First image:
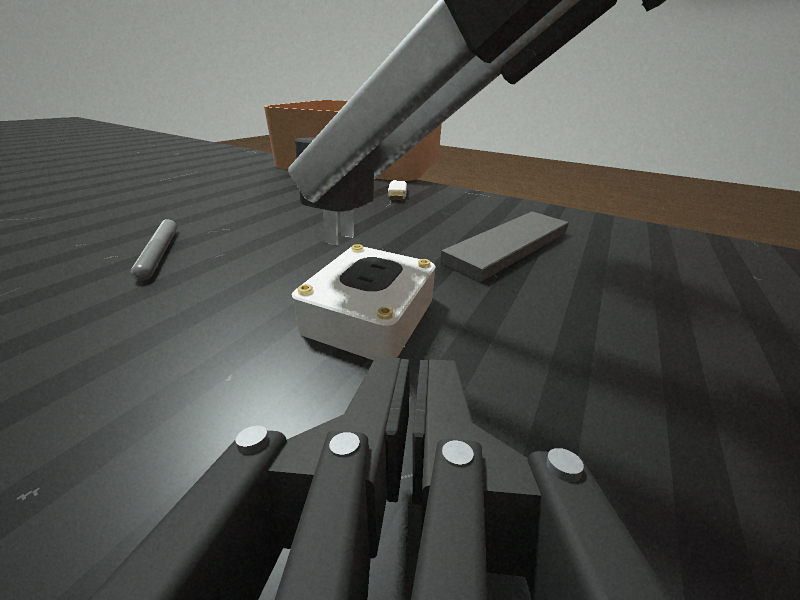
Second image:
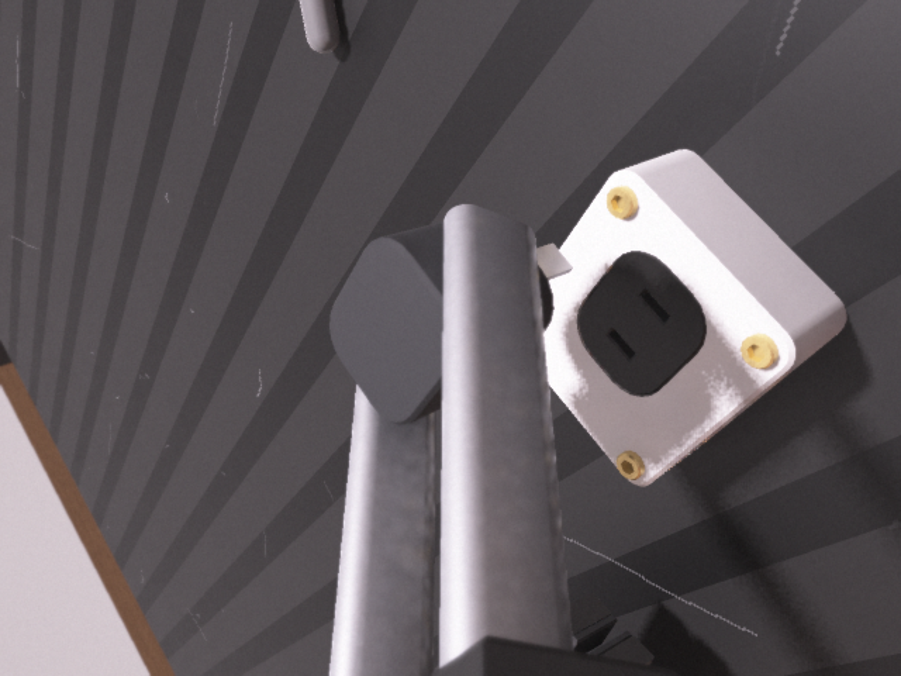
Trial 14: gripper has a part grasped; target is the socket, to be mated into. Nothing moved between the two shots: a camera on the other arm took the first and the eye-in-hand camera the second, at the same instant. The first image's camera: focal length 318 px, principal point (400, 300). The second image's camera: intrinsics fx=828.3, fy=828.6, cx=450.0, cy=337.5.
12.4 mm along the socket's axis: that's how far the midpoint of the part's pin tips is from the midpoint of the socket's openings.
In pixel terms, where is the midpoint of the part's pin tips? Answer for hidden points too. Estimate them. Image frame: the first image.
(339, 240)
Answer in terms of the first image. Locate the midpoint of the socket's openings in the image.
(372, 272)
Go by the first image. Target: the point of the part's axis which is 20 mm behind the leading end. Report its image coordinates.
(338, 195)
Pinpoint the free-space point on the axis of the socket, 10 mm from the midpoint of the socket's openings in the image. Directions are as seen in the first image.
(371, 253)
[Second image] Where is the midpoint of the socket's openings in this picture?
(637, 326)
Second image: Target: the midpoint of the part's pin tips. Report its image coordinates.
(545, 278)
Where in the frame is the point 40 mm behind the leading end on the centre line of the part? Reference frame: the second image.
(392, 333)
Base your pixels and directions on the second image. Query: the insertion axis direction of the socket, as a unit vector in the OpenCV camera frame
[0.73, -0.33, 0.60]
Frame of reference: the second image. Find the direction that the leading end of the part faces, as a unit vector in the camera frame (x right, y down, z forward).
[0.69, -0.27, 0.67]
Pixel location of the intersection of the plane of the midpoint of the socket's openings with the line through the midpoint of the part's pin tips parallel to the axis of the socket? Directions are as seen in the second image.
(585, 261)
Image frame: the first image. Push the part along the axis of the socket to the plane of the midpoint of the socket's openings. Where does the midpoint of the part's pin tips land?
(341, 264)
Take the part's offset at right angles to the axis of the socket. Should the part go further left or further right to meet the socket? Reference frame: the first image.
right
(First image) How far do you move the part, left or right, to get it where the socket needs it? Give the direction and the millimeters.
13.8 mm right
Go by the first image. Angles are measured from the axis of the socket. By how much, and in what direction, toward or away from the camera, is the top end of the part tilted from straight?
5° away from the camera
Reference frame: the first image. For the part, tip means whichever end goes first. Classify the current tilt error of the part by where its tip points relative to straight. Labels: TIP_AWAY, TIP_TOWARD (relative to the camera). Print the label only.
TIP_TOWARD
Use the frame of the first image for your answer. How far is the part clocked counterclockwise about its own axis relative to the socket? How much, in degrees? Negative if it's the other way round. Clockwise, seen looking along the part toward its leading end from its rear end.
-2
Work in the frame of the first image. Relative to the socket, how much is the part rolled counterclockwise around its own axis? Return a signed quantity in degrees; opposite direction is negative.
-2
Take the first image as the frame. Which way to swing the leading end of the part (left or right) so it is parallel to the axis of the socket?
Right
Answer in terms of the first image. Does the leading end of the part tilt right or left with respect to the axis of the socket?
Left
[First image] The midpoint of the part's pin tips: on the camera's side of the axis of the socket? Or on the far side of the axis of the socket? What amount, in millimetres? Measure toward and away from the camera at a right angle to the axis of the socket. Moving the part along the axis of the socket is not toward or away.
Far side, 9.6 mm
